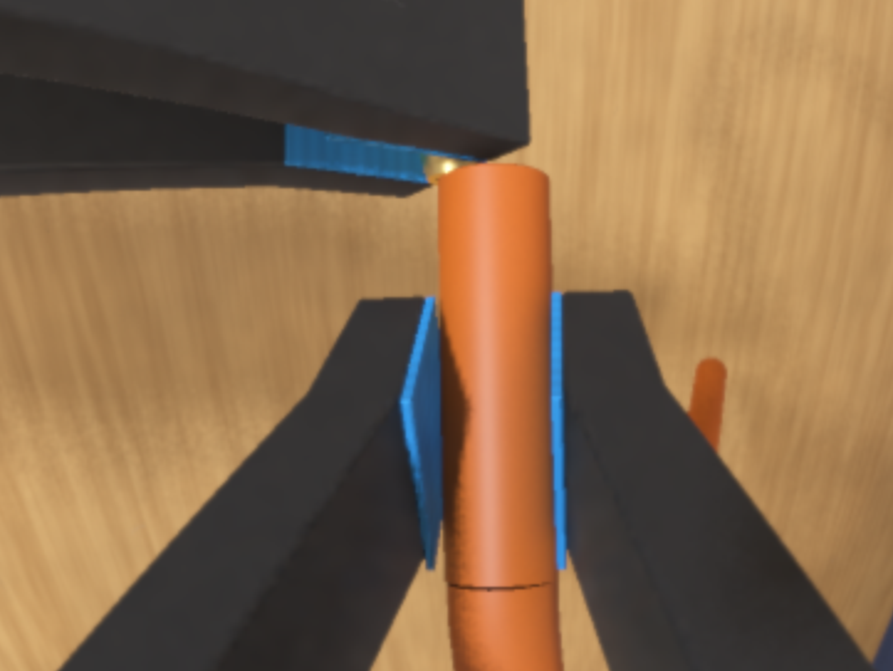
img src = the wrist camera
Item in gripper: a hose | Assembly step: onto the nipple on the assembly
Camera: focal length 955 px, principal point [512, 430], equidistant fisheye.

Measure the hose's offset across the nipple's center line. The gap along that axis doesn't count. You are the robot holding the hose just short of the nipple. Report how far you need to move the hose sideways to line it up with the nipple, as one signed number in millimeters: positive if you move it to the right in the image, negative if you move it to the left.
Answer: -5.1 mm

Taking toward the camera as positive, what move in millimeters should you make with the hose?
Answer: -5.1 mm
